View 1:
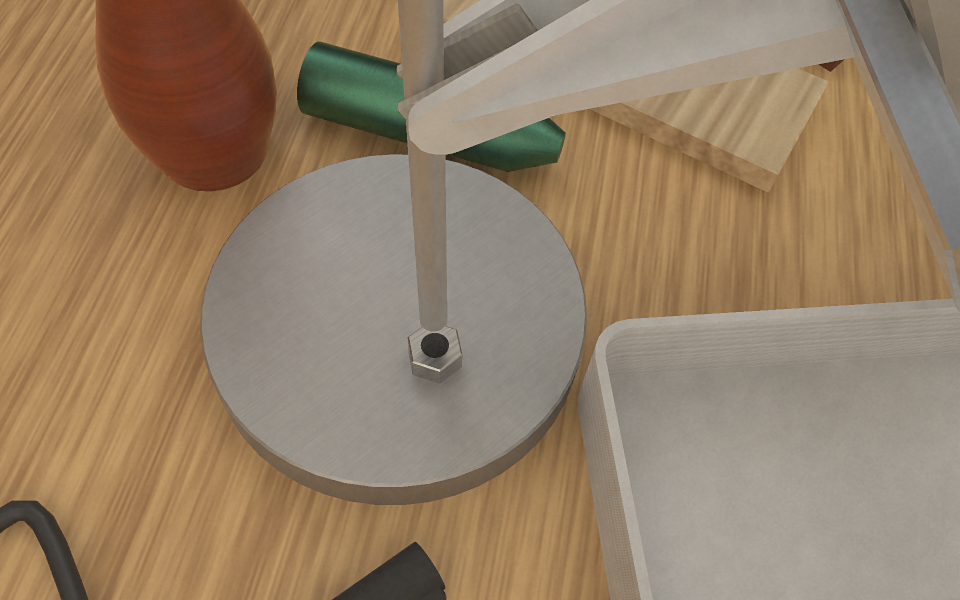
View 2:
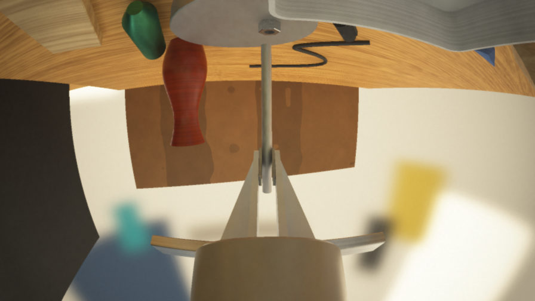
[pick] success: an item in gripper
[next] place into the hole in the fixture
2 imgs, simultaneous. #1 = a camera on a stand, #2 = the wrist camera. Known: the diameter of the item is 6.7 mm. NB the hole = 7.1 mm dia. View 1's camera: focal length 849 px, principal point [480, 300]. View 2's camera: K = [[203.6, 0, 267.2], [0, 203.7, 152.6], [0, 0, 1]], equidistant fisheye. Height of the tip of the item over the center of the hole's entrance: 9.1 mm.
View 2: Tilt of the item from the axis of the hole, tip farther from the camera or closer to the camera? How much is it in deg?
1 degree closer
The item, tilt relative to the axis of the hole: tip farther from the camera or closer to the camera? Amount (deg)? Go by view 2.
1 degree closer
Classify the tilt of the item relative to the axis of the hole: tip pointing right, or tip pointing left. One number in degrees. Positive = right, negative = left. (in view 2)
0
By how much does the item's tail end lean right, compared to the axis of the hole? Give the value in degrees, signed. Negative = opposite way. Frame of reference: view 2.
0
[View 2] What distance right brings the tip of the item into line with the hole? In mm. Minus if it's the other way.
2
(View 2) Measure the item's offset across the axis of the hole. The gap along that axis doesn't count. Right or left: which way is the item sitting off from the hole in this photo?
left
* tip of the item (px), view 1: [433, 319]
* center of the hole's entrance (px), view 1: [434, 345]
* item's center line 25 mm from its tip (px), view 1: [431, 261]
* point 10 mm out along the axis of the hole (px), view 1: [435, 325]
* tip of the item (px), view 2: [266, 45]
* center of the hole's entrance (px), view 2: [269, 32]
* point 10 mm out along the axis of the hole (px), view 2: [269, 46]
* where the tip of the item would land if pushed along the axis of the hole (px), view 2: [266, 32]
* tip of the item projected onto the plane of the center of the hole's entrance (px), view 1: [433, 337]
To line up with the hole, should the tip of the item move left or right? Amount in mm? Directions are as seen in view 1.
0 mm
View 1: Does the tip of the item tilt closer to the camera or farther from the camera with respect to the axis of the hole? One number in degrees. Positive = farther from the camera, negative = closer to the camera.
0
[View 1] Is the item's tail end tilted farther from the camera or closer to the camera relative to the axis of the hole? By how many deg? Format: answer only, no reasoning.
0 degrees
